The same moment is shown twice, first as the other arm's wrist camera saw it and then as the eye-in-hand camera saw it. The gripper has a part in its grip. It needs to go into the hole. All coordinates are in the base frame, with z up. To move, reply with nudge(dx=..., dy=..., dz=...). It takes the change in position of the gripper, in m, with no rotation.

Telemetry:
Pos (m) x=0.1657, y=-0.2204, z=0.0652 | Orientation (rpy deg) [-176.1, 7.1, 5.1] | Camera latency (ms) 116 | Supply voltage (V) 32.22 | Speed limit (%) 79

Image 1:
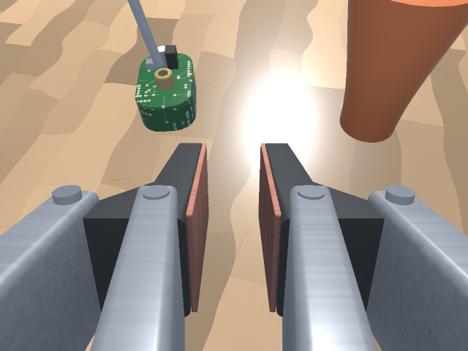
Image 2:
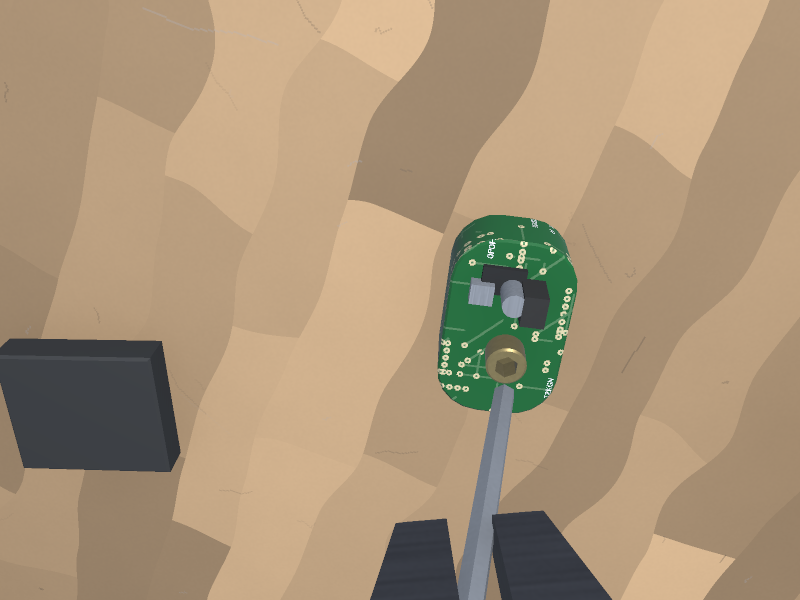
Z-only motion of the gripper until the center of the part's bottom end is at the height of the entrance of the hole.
nudge(dx=0.0000, dy=0.0000, dz=-0.0055)

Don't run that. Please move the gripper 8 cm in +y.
nudge(dx=0.0000, dy=0.0800, dz=0.0000)
